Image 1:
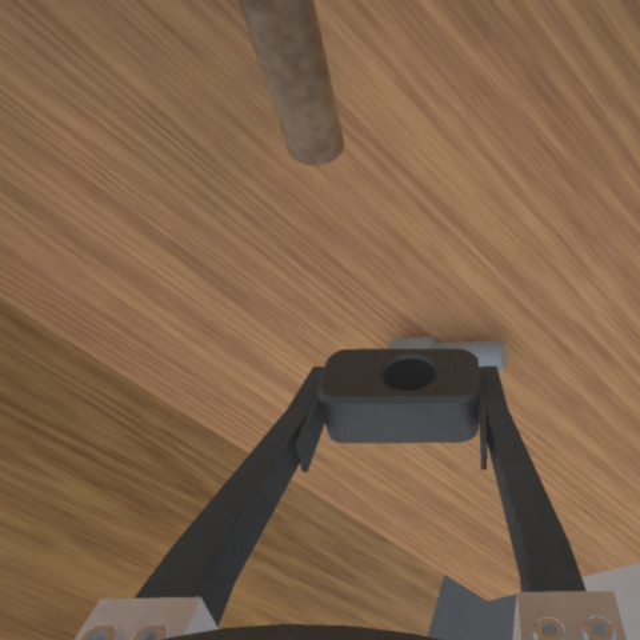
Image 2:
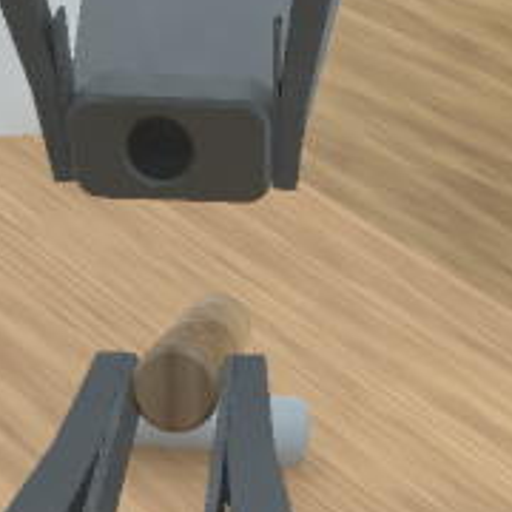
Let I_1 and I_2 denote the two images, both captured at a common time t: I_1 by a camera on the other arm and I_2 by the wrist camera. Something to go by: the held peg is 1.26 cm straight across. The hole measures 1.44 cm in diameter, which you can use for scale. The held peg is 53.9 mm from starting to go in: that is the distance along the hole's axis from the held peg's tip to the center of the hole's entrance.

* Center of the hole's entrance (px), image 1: (409, 371)
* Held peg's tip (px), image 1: (316, 149)
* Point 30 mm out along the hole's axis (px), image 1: (398, 274)
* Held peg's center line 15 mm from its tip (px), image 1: (298, 80)
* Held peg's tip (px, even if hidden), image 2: (219, 326)
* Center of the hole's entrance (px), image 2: (158, 151)
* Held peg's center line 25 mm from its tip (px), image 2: (202, 349)
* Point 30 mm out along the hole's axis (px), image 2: (140, 208)
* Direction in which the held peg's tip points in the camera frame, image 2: [0.00, -0.27, 0.96]
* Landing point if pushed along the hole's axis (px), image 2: (237, 206)
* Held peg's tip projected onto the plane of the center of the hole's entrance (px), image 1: (354, 345)
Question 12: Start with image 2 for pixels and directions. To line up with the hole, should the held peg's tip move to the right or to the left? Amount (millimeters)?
19 mm left
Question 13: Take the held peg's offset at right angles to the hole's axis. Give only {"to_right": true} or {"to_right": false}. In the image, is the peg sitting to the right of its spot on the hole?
{"to_right": true}
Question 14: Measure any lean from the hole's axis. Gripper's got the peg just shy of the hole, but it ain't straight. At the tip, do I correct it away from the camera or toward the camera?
Toward
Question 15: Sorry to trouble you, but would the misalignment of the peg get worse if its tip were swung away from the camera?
Yes
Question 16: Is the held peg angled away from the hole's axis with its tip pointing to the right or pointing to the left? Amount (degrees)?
7° right
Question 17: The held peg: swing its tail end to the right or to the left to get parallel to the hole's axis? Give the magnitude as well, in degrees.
7° right
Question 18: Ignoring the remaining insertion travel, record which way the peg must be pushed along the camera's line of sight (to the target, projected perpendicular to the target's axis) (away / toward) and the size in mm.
Toward, 8 mm
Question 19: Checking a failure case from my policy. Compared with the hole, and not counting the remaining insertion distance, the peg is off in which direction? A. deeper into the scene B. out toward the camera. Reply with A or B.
A
